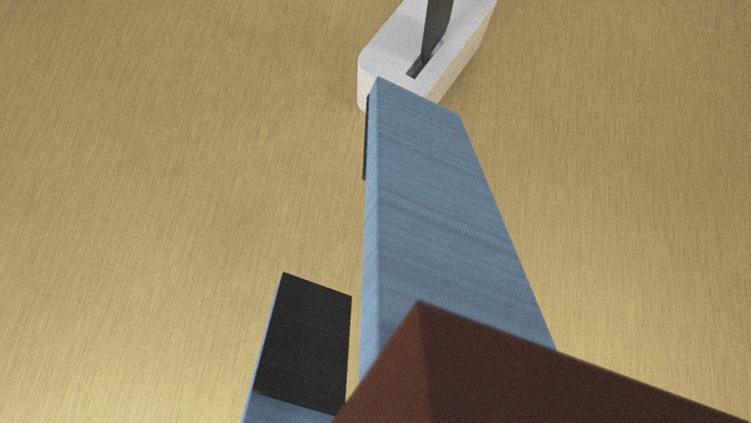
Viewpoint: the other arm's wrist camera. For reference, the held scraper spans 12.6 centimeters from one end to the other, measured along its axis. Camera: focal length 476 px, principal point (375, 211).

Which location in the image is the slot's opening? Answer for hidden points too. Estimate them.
(424, 57)
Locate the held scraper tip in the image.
(433, 48)
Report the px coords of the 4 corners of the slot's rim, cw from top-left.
(434, 35), (443, 41), (414, 79), (405, 73)
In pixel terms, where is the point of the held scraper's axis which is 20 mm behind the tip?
(438, 20)
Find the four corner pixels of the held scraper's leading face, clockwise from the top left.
(442, 32), (444, 33), (423, 63), (421, 62)
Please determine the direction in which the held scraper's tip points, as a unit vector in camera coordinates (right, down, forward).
[0.00, 0.31, 0.95]
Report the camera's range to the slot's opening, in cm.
24.9 cm
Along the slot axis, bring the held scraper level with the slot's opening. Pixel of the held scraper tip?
(433, 48)
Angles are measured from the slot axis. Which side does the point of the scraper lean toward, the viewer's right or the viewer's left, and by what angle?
The viewer's right, 3°
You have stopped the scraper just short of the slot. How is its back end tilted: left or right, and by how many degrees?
Left, 3°
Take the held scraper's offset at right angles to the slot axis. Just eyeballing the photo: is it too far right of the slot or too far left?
It's too far right.
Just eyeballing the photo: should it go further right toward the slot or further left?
It should go further left.
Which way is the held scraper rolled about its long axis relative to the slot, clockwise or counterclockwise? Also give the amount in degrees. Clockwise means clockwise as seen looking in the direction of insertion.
2° counterclockwise
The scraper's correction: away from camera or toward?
Toward the camera.
